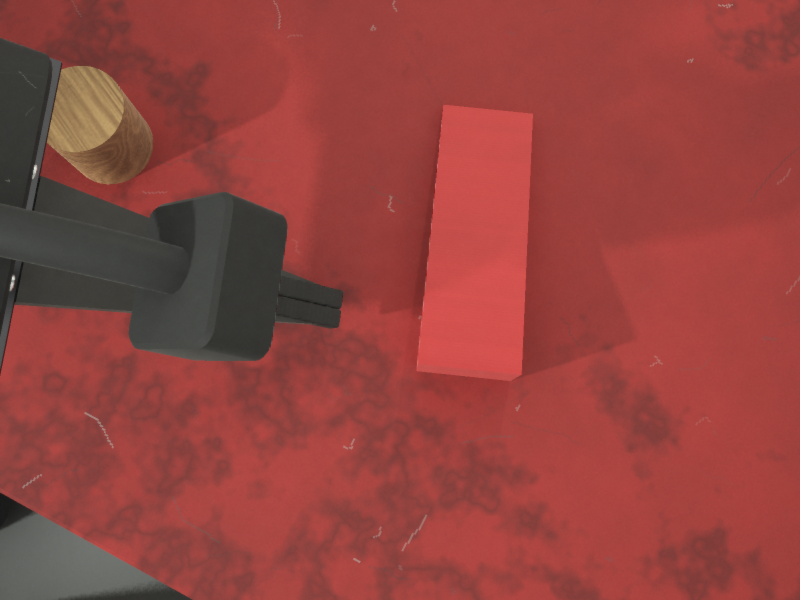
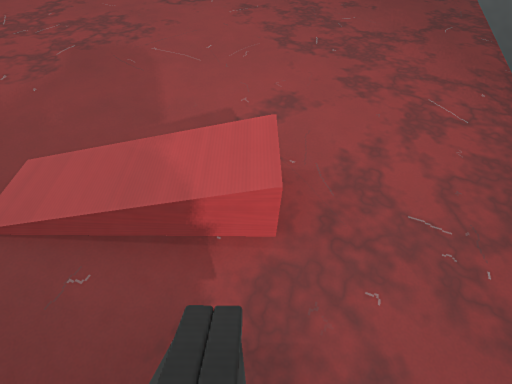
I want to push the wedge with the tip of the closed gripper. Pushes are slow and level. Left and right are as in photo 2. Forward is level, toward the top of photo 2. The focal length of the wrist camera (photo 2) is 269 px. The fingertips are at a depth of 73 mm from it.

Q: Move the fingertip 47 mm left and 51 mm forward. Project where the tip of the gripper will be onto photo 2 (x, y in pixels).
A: [106, 177]

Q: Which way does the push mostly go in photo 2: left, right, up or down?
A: up

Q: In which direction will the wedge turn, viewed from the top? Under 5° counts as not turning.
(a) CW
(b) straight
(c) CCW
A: a
